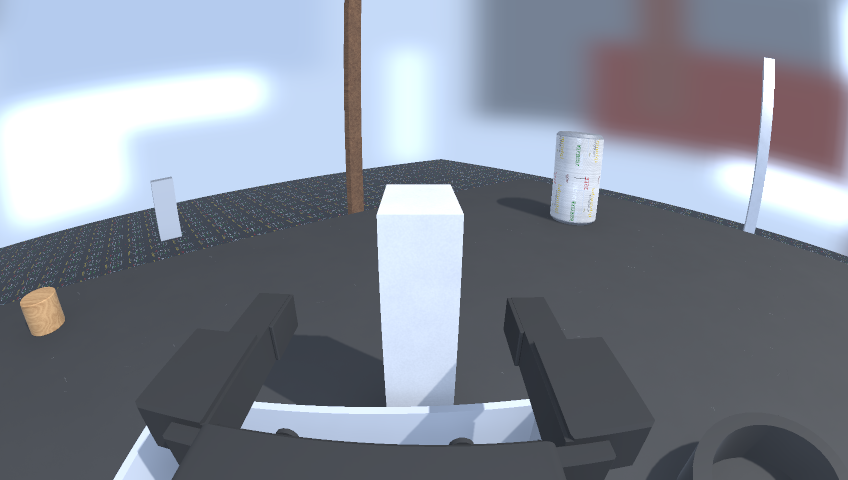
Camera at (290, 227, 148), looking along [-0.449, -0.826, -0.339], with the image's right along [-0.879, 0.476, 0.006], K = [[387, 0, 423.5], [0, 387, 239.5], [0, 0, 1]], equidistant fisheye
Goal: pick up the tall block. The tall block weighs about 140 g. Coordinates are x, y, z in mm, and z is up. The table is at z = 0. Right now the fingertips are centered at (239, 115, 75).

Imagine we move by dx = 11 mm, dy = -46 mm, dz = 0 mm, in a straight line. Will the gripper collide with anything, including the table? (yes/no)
yes

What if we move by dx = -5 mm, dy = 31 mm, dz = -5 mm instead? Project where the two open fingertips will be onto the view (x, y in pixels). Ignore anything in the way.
(333, 363) and (571, 361)

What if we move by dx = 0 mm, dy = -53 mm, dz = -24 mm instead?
(282, 302) and (433, 307)
